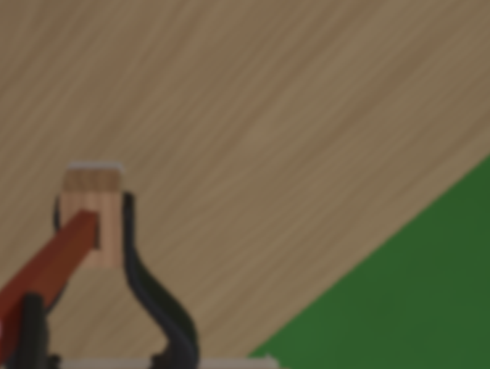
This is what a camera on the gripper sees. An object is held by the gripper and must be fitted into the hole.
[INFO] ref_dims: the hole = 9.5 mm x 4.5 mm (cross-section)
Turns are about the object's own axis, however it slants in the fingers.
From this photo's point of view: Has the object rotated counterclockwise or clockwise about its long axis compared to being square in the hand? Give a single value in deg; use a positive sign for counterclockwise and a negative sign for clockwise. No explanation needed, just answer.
-8
